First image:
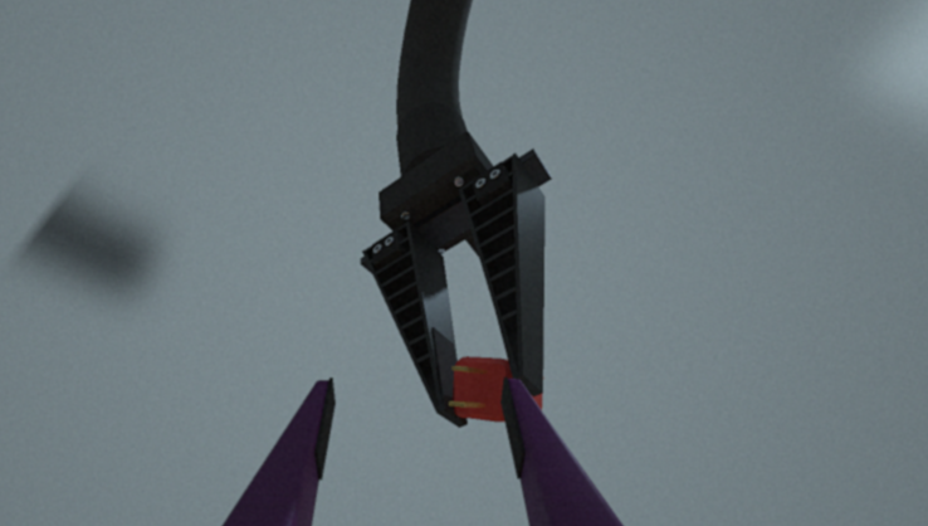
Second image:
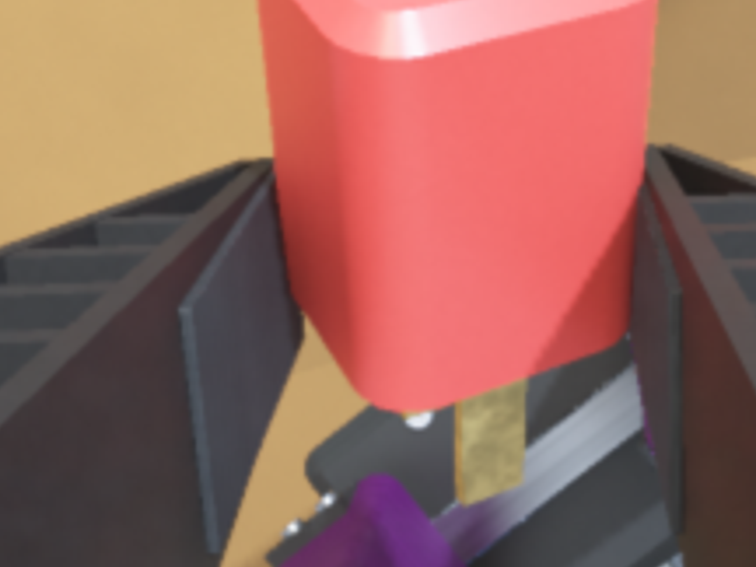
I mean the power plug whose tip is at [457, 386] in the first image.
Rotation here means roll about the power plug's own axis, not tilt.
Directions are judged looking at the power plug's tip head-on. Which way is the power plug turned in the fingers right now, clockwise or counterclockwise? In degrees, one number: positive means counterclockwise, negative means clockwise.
-27.0

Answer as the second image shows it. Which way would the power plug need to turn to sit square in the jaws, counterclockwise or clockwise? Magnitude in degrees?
clockwise, 27.0 degrees
